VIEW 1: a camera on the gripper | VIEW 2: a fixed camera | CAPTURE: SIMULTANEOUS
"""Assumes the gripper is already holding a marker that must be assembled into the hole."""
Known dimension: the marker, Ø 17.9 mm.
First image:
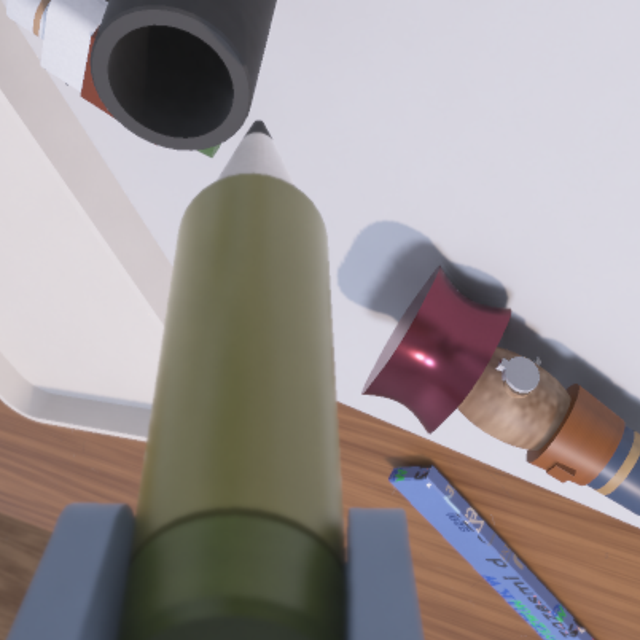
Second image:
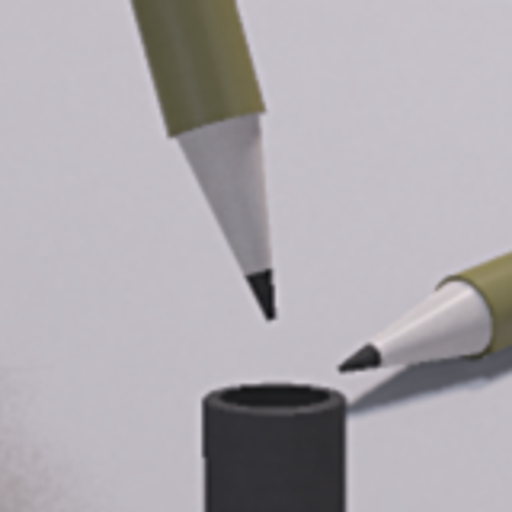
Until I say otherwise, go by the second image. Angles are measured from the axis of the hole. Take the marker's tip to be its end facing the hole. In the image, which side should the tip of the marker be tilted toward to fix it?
Left

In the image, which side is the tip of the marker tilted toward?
Right

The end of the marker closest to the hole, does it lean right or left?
It leans right.

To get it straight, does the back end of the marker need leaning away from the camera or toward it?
Toward the camera

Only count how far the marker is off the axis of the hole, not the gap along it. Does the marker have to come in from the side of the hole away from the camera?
Yes

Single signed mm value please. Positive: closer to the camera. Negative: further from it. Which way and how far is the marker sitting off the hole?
-15.2
